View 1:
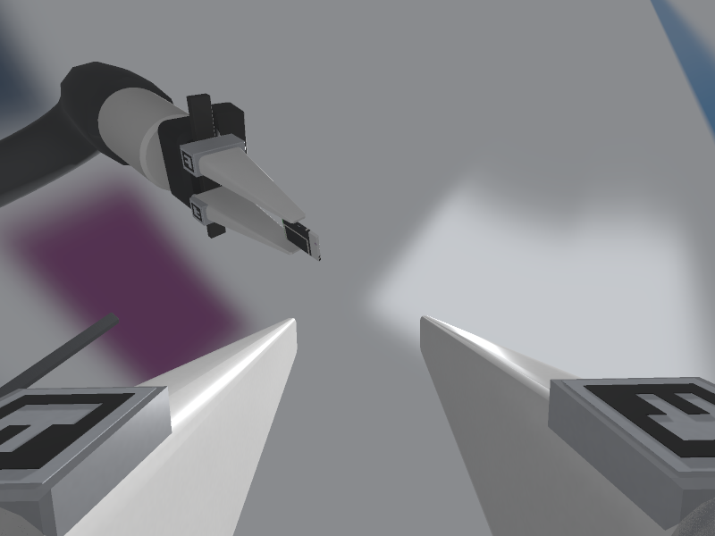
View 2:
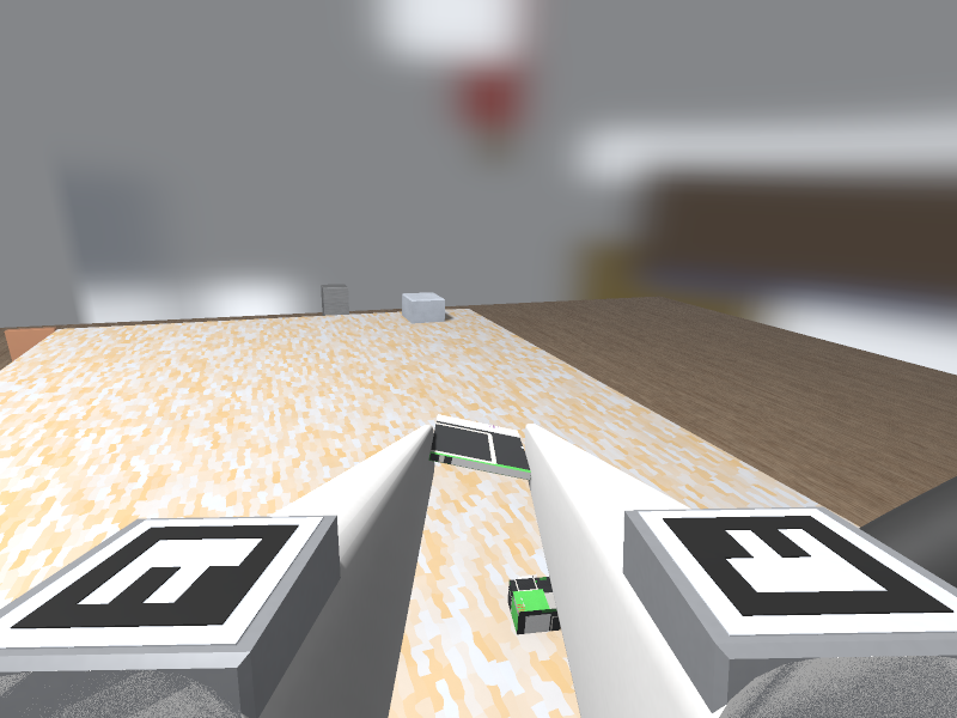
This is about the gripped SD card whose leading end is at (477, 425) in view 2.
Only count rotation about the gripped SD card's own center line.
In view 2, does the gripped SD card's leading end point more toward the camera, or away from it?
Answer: Away
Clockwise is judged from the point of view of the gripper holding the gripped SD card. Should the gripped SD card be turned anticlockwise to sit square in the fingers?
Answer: Yes
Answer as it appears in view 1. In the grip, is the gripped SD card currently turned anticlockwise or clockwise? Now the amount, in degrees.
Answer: Anticlockwise, 13°
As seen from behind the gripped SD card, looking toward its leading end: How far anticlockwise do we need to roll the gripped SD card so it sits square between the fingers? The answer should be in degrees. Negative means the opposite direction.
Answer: +13
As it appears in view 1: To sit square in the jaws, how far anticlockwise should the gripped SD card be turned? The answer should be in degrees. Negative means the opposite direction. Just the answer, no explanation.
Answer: -13
